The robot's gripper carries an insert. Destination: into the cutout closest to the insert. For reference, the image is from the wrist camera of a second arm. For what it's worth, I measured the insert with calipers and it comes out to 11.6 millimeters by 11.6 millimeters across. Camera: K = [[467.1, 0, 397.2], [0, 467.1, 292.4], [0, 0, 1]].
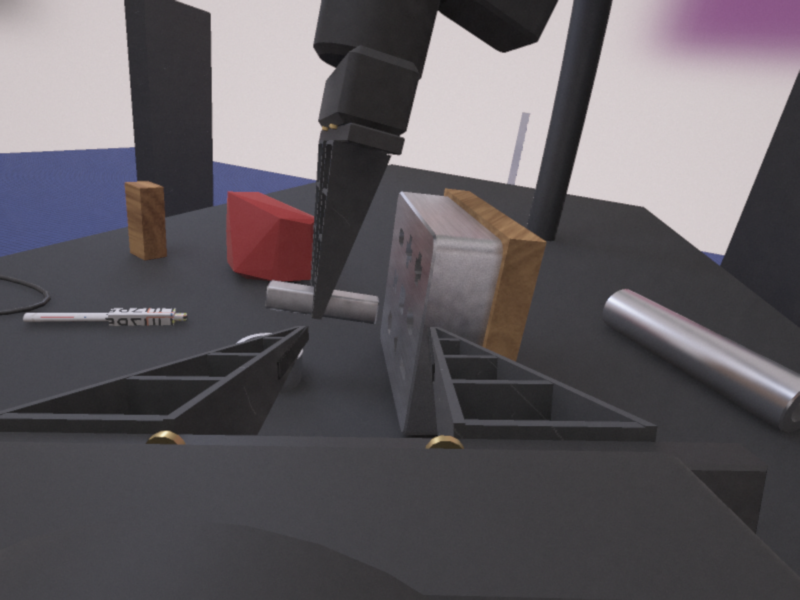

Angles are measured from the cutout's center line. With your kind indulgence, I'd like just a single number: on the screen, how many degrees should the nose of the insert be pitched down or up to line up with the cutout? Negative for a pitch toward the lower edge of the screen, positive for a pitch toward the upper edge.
+5°
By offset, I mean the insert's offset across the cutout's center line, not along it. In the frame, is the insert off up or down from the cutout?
down
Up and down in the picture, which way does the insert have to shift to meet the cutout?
Up
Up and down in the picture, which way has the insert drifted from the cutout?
Down
